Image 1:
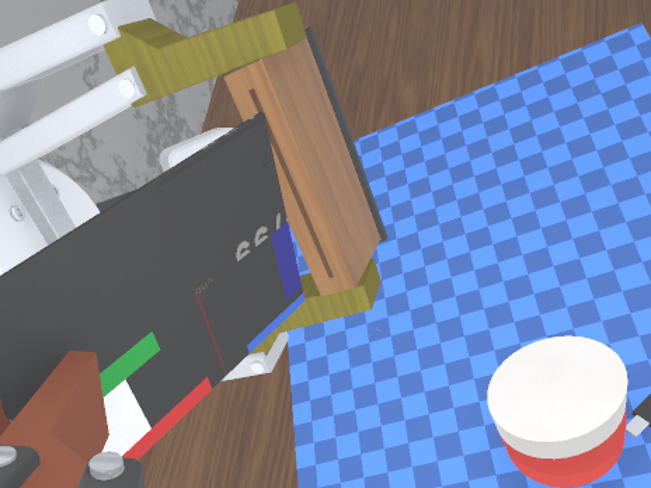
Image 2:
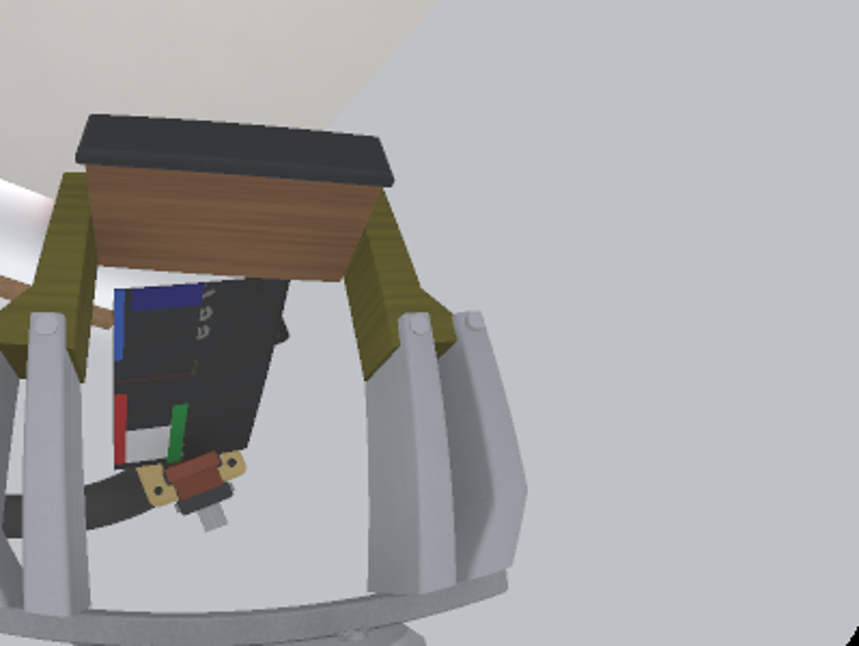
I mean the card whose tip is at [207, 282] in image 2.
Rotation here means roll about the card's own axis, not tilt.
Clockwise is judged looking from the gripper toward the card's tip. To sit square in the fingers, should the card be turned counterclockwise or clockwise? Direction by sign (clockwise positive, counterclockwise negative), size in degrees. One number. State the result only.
14.4
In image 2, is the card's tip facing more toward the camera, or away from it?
Toward
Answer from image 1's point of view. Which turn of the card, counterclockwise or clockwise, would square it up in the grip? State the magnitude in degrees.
14.4° clockwise
